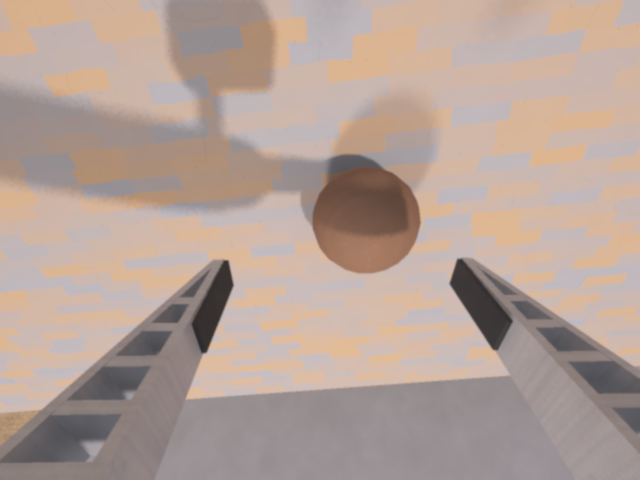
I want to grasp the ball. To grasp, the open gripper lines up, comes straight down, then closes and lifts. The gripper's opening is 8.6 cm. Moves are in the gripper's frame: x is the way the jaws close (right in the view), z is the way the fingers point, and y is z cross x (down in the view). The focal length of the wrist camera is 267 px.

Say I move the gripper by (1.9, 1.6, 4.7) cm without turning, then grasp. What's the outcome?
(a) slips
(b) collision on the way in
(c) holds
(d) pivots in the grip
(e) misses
a

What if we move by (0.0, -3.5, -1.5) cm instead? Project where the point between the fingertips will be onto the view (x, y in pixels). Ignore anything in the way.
(353, 202)

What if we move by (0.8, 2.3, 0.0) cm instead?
(359, 313)
